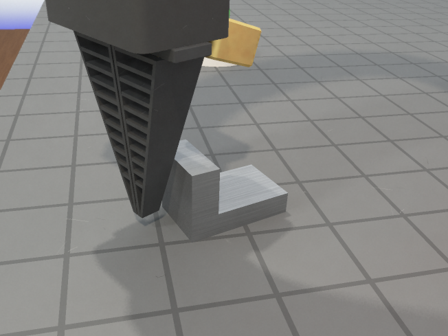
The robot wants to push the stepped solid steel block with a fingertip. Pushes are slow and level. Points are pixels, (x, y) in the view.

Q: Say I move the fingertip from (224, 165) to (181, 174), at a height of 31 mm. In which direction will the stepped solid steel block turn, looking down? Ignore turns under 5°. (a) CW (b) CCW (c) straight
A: b
